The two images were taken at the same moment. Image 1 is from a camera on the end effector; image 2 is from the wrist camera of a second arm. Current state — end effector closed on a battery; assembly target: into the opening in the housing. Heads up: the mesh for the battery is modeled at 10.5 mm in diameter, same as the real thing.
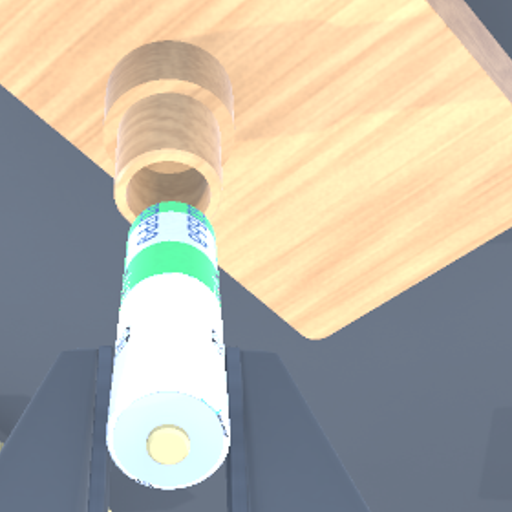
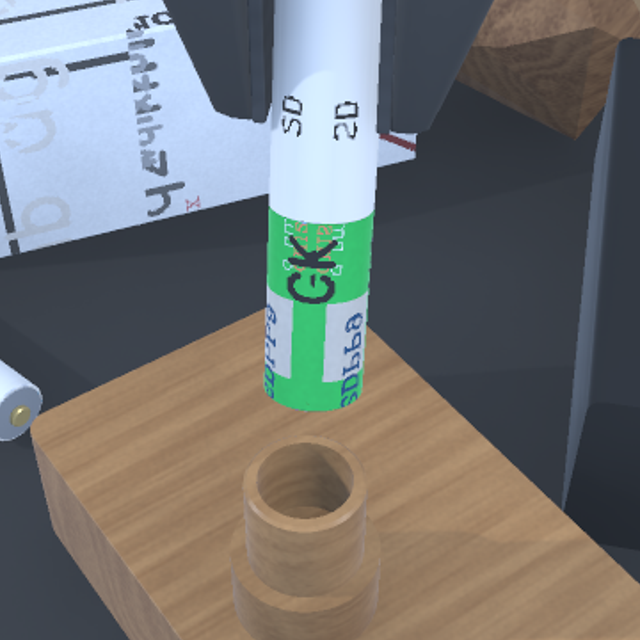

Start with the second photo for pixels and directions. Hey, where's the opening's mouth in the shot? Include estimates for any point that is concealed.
(305, 479)

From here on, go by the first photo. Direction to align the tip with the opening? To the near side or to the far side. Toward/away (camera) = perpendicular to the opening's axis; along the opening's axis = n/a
far side

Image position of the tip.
(171, 241)

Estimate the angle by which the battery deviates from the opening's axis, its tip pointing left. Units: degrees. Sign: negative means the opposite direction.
0

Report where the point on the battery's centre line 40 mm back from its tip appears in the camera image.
(168, 415)

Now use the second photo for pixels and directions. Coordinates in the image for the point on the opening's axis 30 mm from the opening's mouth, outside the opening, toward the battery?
(304, 281)

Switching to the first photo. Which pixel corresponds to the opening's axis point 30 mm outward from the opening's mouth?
(166, 366)

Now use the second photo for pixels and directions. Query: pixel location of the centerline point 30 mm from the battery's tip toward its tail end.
(325, 117)

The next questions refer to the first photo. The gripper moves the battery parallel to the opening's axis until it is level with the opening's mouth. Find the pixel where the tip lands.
(172, 179)

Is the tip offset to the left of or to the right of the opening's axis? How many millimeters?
0 mm

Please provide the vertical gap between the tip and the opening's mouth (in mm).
12 mm

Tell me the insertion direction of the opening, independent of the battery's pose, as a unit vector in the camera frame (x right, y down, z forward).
[0.00, -0.72, 0.69]

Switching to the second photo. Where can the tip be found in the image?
(312, 389)

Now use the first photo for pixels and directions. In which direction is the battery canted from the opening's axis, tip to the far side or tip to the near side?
far side

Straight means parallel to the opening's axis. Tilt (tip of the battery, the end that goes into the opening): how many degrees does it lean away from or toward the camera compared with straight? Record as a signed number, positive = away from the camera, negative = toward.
18°

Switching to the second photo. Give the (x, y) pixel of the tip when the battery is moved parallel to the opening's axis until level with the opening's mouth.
(312, 462)

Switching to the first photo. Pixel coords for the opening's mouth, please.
(168, 195)

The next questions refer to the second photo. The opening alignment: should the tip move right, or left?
left
